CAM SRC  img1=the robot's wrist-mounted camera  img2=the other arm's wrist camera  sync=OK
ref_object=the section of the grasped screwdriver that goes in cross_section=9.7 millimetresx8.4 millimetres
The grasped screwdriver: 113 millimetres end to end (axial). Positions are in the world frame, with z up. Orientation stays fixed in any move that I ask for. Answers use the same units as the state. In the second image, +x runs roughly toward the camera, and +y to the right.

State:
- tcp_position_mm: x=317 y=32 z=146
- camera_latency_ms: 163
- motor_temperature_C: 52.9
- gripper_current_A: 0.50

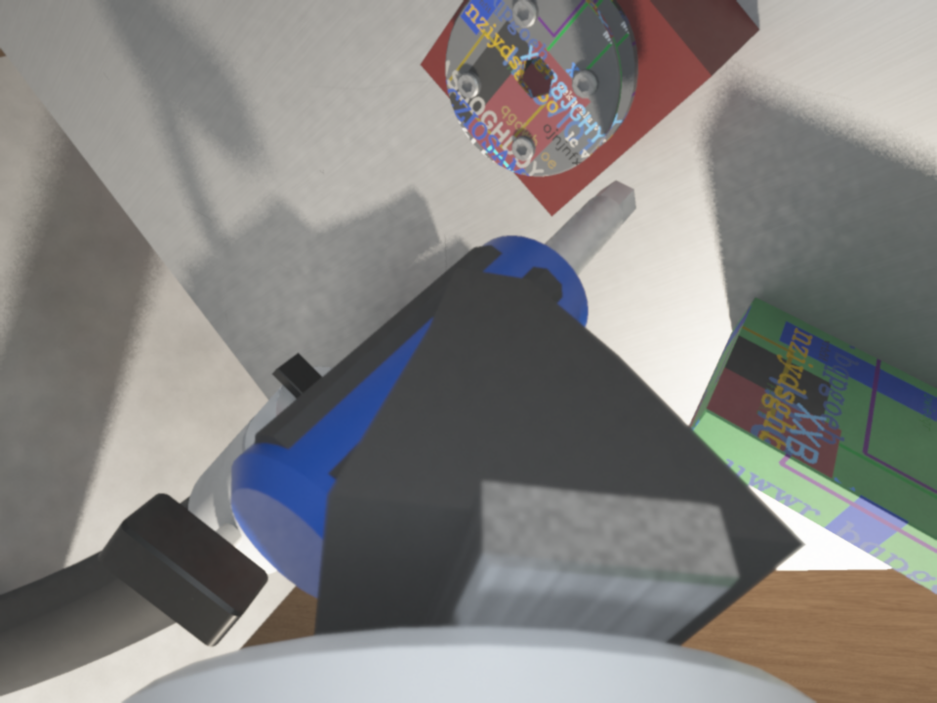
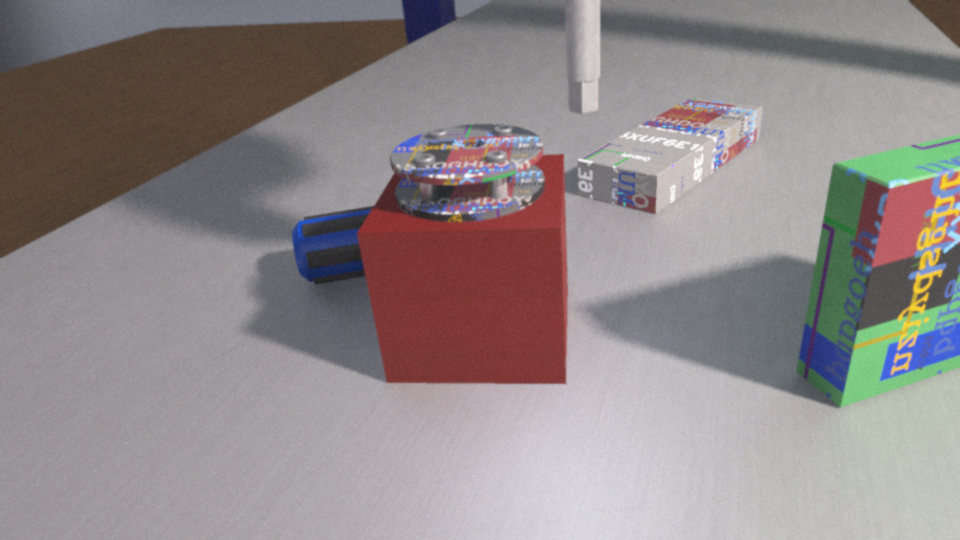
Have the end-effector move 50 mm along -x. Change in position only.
x=-50 y=0 z=0
